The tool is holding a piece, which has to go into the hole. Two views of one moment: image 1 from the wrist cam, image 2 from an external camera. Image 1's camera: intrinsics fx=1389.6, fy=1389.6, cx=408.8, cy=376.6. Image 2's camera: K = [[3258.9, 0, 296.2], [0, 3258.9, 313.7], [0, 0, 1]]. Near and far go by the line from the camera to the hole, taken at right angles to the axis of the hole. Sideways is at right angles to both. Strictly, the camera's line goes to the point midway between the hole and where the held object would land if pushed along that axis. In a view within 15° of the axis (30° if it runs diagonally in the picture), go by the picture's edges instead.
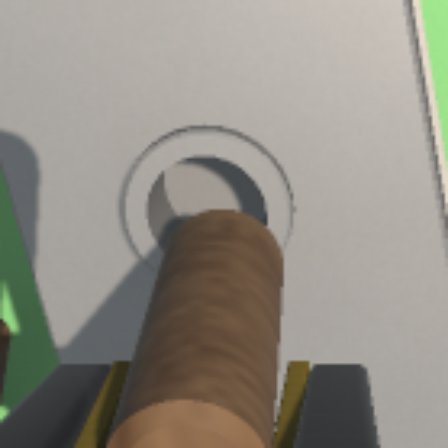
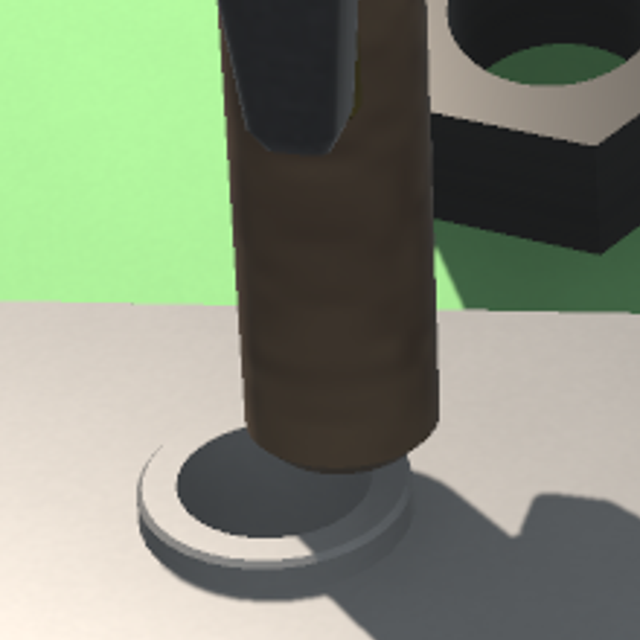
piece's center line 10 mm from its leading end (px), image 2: x=336, y=299
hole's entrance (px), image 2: x=274, y=479
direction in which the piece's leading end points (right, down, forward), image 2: [0.05, 0.87, 0.49]
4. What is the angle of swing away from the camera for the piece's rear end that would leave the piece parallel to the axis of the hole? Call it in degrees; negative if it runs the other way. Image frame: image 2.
-3.5
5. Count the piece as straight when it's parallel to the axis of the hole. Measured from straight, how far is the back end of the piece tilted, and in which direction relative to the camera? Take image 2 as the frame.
3.5°, away from the camera
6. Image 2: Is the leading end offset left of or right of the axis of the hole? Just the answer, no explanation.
right
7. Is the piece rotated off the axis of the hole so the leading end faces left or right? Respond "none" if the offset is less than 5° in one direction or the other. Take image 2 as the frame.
none
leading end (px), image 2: x=343, y=433
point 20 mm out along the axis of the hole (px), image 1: x=178, y=280
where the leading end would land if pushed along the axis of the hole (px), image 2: x=345, y=469
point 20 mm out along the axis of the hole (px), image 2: x=252, y=217
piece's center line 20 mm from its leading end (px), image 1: x=211, y=334
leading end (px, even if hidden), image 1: x=224, y=262
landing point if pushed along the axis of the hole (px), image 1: x=227, y=253
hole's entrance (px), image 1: x=206, y=214
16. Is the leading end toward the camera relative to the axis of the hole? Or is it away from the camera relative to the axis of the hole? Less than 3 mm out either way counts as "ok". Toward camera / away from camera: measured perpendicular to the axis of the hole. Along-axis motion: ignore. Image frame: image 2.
ok
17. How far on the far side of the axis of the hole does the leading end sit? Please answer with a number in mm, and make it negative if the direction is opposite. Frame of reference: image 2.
0.4
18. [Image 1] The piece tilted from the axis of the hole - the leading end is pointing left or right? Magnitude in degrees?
3.2° left
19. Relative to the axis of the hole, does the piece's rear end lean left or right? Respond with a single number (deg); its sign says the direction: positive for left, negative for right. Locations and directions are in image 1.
-3.2
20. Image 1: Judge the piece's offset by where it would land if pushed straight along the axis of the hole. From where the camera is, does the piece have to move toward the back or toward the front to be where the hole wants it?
front
